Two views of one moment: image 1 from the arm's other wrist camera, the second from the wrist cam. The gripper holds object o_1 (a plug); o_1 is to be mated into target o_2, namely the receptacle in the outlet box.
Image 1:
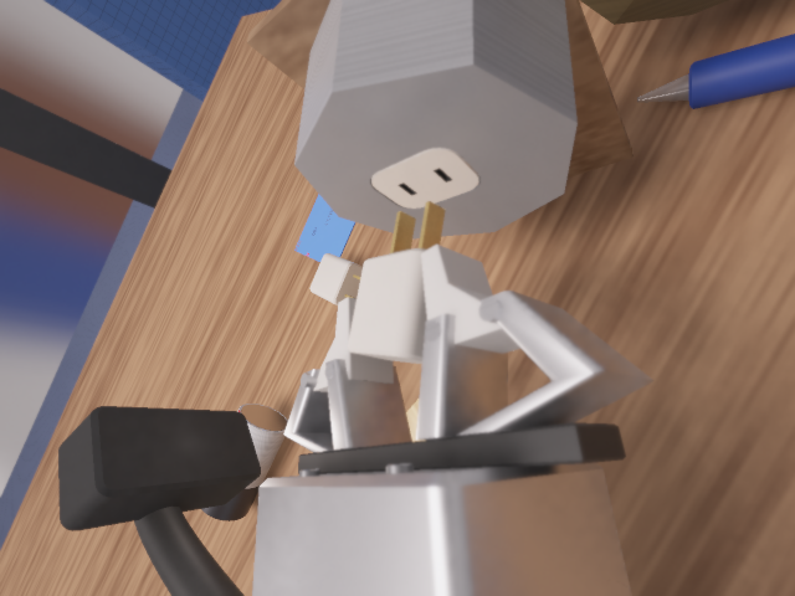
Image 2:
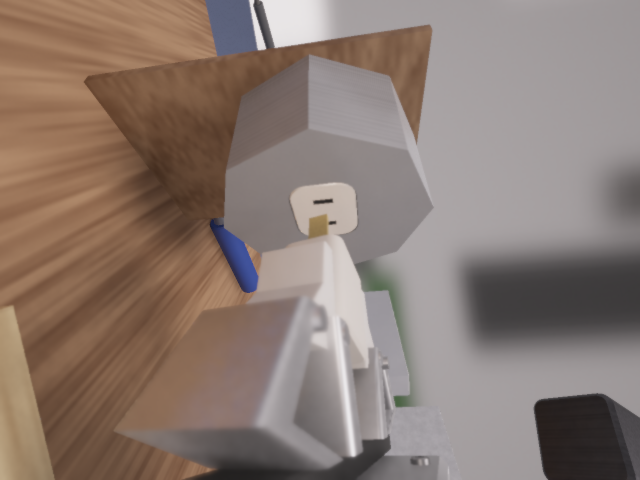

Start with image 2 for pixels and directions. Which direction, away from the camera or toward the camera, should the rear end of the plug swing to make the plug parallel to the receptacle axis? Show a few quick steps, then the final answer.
If it were straight, the plug would be seen about 53° from end-on
It's seen about 44° from end-on
Its rear end leans 53 - 44 = 9° toward the camera, so its leading end points away from the camera
=> away
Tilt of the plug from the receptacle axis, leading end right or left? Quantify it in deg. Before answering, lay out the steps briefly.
Leading end at (324, 229)
10 mm back along its center line: (324, 250)
If it were straight, that would be at (325, 253)
The difference has a component of 0.6 px left
At about 3.0 px/mm, that's 0.6 / 3.0 = 0.2 mm
Its rear end leans asin(0.2 / 10) = 1° that way, so its leading end points right
=> right, 1°
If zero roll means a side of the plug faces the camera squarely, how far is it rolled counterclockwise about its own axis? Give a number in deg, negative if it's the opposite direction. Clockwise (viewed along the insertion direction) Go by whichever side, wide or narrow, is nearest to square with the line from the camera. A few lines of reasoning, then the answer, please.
Across its leading end, its midline runs from (316, 231) to (333, 227)
Square to the camera, that would run from (315, 229) to (333, 229)
So it's rolled about 19° counterclockwise
=> 19
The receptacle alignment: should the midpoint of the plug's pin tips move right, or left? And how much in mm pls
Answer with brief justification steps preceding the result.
Leading end at (324, 229), receptacle at (325, 213)
Gap along the axis ≈ 8.6 mm
Pushed straight in, it lands at (324, 210)
Its miss has a component of 1.0 px left
Scale that way ≈ 2.71 px/mm
Offset = 1.0 / 2.71 = 0.4 mm
=> right, 0.4 mm
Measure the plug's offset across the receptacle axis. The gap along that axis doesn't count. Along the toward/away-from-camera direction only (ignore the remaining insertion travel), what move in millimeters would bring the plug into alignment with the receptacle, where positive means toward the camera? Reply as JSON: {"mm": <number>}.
{"mm": -1.3}
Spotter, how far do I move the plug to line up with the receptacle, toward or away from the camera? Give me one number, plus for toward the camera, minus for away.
-1.3 mm
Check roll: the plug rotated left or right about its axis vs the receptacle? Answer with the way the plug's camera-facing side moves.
left
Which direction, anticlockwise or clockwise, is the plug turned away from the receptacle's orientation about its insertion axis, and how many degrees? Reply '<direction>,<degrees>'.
anticlockwise,12
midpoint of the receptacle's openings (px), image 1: (424, 182)
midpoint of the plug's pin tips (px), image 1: (420, 209)
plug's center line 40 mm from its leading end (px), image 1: (398, 345)
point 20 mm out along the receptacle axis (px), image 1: (423, 244)
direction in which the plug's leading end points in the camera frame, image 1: [0.17, -0.97, 0.19]
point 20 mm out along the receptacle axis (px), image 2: (326, 259)
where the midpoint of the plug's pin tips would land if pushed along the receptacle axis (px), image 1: (421, 184)
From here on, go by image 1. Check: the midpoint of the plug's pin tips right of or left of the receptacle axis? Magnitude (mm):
left, 0.9 mm
